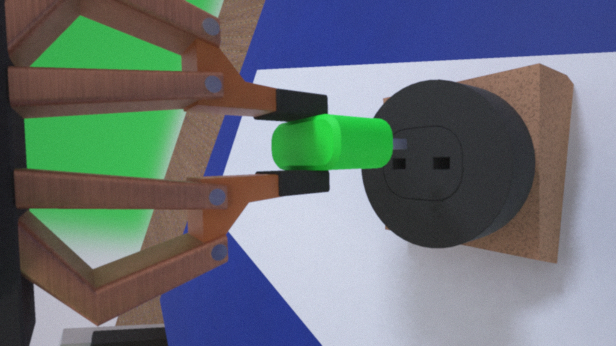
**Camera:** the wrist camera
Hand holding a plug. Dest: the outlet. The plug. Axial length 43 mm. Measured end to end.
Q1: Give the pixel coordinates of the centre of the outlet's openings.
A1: [418, 163]
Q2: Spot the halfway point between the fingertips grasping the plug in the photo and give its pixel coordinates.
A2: [313, 145]
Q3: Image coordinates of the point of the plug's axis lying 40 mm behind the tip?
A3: [305, 144]
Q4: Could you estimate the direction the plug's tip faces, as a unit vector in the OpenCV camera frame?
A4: [0.81, -0.04, 0.59]
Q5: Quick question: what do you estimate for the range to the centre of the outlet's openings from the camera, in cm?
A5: 15.3 cm
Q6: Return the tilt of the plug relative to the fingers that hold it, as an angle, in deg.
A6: 0 degrees
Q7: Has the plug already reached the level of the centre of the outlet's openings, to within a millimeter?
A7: no
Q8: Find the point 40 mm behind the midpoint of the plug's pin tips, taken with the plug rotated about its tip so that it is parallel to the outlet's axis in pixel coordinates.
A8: [305, 144]
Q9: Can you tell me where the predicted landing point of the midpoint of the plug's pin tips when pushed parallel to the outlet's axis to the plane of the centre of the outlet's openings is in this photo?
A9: [407, 146]
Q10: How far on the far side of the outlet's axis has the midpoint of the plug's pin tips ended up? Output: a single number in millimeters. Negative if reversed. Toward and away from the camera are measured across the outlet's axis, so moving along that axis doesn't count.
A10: +6
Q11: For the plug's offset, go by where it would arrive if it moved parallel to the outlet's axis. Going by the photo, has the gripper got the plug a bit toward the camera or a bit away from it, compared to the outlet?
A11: A bit away from the camera, 6 mm.
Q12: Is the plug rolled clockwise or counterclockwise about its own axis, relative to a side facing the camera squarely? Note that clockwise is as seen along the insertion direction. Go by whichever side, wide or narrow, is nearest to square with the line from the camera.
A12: counterclockwise
